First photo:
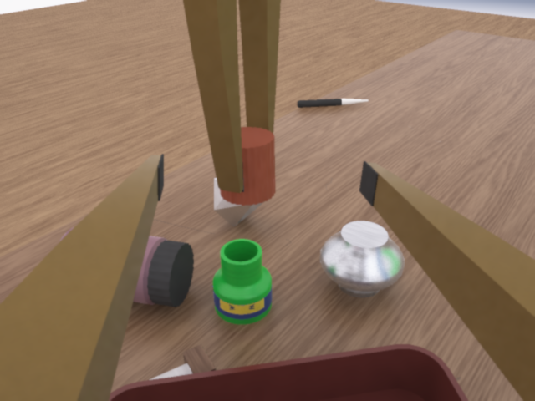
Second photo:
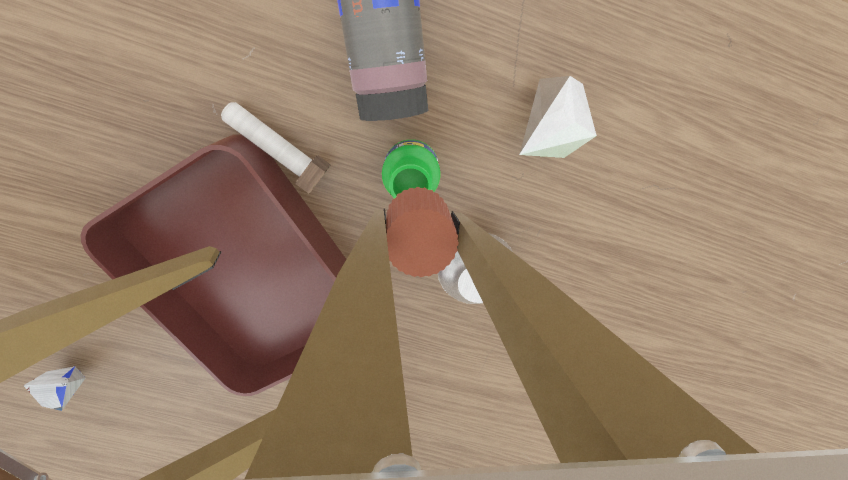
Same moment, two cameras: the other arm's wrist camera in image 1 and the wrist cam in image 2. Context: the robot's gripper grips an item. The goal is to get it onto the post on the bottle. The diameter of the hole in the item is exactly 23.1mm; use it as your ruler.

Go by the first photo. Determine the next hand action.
Swing the item's tail end 3° nearer to the camera, pivoting on its leading end. Shift the item 4.6 mm to the left and 1.8 mm nearer to the camera. Then push it straight on.

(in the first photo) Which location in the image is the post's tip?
(241, 250)

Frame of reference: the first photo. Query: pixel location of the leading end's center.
(248, 191)

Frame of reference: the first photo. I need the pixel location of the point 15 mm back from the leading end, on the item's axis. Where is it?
(246, 163)

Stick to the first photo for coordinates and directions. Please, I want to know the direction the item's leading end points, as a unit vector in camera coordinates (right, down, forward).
[0.02, 0.88, 0.47]

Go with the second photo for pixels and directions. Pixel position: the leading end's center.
(417, 217)

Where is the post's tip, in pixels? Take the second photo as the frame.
(410, 185)

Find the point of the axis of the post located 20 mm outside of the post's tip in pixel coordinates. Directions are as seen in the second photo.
(410, 199)

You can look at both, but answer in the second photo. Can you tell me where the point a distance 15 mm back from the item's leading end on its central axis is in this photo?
(419, 230)

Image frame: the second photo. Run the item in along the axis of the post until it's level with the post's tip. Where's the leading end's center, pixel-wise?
(417, 192)

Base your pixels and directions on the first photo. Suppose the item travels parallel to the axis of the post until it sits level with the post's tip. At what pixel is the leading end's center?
(249, 248)

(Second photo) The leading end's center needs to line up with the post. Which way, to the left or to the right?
Left

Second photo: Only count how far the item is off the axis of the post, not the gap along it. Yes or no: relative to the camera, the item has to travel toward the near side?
Yes
